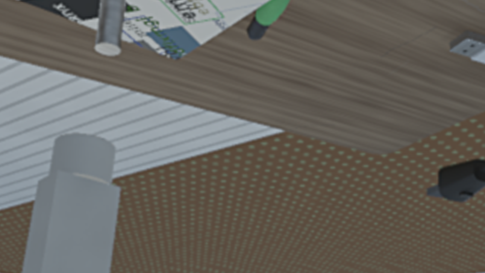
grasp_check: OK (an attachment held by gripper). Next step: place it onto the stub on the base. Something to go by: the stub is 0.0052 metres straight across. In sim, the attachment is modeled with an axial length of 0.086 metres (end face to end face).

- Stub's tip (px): (107, 49)
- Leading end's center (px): (85, 144)
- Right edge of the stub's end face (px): (120, 51)
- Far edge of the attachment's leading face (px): (84, 154)
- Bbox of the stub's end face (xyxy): [95, 43, 120, 55]
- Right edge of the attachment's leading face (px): (116, 148)
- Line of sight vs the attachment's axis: 69 deg
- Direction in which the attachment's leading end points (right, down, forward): [0.02, -0.94, 0.35]
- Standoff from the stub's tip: 23 mm
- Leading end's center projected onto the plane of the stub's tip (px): (98, 38)
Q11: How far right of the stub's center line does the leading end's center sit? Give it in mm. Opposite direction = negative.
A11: -2
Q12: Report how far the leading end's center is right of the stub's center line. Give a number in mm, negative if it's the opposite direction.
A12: -2
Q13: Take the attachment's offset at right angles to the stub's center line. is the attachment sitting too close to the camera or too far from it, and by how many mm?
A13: too close to the camera, 4 mm
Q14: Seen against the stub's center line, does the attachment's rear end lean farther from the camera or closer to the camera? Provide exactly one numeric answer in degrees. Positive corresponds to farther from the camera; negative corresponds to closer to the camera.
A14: -1
